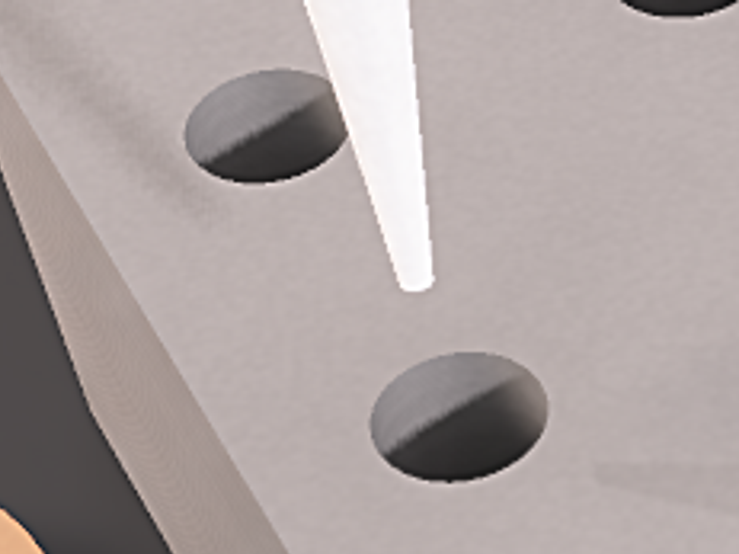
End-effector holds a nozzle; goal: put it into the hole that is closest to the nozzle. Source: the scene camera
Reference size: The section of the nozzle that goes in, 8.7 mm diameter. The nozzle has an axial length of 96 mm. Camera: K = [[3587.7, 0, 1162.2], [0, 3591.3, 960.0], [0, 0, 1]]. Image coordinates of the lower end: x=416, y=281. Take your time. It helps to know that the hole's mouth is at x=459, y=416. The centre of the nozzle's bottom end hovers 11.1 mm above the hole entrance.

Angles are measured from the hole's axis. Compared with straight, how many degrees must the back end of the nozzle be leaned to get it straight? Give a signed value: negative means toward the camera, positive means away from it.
-11°

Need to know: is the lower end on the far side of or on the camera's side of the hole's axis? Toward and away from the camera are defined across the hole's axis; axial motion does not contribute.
Camera's side

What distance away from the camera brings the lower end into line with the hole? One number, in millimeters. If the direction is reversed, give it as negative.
0.7

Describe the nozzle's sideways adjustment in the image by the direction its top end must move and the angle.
Left, 2°

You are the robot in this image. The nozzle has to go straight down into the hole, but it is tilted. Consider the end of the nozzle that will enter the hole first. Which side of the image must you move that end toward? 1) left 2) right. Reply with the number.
2
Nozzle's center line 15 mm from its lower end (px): x=363, y=28
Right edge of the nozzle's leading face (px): x=432, y=278
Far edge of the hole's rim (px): x=443, y=354
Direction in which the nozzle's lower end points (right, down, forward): [0.04, 0.72, 0.69]
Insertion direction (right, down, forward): [0.02, 0.57, 0.82]
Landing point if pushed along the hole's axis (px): x=453, y=426
